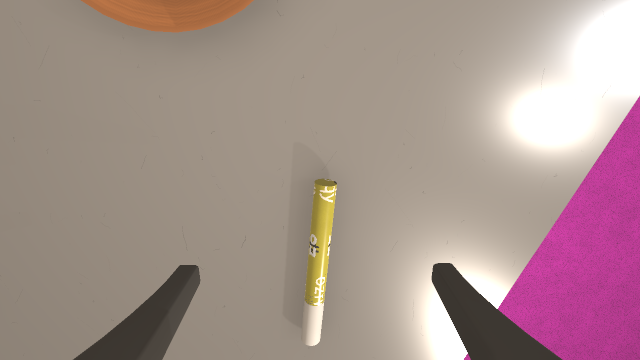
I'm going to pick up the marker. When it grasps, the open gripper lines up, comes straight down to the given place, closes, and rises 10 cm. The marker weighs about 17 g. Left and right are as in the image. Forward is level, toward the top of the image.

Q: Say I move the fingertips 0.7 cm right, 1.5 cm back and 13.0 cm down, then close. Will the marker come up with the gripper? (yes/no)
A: yes

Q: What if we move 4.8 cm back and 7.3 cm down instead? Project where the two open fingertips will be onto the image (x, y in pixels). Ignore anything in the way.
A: (250, 269) and (382, 269)

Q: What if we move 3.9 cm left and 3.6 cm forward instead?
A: (54, 171) and (316, 170)

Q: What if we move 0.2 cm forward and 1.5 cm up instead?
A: (181, 297) and (449, 295)

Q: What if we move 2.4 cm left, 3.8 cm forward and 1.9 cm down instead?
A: (135, 150) and (358, 150)

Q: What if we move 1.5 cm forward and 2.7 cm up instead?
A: (155, 288) and (475, 286)

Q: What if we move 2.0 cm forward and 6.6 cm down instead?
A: (238, 160) and (393, 160)

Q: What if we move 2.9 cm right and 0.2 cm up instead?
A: (286, 277) and (522, 275)
